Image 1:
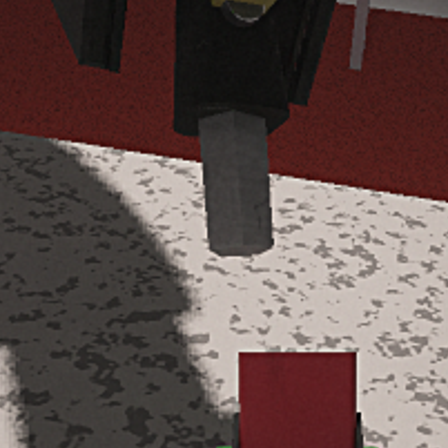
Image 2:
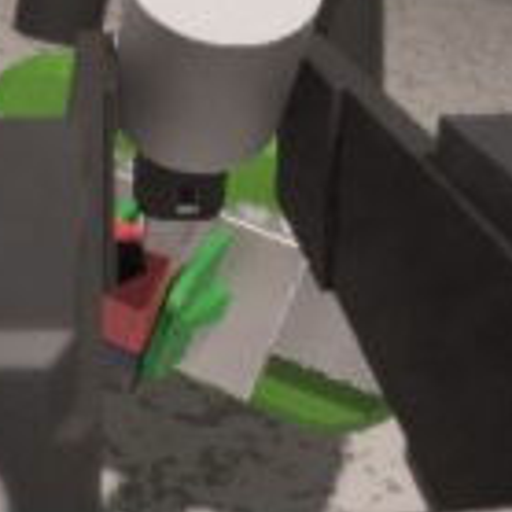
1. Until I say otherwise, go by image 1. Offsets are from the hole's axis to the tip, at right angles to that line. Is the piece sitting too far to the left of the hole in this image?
Yes
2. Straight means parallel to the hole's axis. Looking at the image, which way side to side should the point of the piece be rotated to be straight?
Left
